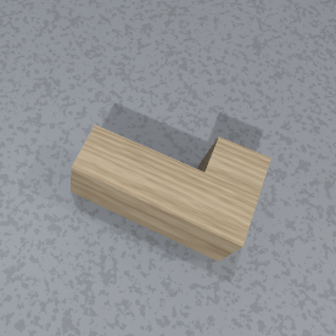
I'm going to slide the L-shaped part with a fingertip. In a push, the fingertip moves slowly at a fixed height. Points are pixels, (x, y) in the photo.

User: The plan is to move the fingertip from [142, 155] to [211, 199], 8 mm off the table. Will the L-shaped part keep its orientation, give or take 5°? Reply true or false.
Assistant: false

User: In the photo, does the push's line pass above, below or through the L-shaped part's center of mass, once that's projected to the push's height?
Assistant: Above it

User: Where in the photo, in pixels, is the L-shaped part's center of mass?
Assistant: [171, 190]

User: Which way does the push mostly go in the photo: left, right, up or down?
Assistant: right
